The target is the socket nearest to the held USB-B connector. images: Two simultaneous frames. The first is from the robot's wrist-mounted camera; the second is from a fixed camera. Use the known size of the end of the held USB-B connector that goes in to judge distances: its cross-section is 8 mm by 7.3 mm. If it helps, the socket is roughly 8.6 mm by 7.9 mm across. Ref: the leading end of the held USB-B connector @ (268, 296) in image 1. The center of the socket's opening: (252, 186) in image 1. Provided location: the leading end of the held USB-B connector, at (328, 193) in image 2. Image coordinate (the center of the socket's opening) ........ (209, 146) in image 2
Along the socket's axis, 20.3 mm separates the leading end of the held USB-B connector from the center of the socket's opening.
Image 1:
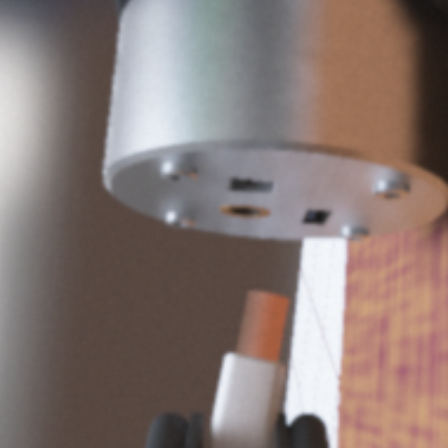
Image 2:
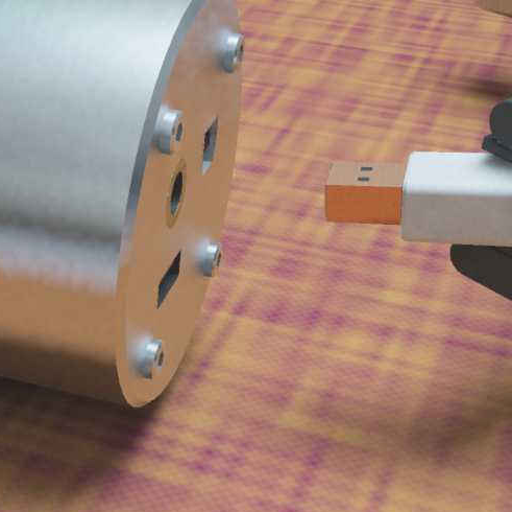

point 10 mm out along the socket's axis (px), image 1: (248, 238)
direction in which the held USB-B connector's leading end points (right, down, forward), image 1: [0.19, -0.94, 0.28]
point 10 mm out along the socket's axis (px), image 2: (269, 156)
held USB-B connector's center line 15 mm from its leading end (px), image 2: (425, 196)
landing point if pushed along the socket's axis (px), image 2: (205, 173)
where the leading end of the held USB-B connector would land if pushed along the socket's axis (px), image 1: (275, 188)

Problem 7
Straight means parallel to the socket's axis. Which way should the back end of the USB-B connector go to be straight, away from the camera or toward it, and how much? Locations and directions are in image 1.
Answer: Away from the camera, 2 degrees.

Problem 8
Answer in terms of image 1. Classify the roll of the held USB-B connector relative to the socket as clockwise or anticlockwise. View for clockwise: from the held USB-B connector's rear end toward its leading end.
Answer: anticlockwise

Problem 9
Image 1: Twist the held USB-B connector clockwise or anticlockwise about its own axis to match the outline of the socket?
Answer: clockwise

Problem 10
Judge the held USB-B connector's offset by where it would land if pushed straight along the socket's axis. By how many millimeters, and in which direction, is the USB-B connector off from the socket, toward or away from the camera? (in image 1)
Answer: 1 mm away from the camera

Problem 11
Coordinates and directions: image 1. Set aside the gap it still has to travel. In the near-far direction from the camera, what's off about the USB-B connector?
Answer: It's too far from the camera.

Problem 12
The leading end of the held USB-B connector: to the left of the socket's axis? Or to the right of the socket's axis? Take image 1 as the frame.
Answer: right

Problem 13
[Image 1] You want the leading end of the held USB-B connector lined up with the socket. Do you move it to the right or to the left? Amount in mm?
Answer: left, 4 mm

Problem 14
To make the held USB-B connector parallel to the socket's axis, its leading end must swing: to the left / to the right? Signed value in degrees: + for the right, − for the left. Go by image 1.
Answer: -7

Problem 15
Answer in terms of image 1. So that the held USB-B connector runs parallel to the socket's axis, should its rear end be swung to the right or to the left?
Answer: right

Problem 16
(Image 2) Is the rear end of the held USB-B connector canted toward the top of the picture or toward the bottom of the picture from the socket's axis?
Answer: up
